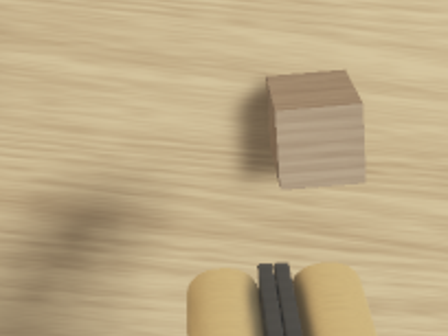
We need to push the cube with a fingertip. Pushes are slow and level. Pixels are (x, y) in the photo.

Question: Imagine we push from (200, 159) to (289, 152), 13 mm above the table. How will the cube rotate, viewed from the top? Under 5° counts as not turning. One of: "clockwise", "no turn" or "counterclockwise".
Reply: counterclockwise

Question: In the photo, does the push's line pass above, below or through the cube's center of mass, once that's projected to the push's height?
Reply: Below it

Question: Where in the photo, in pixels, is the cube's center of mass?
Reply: (314, 127)

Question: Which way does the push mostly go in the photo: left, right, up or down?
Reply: right
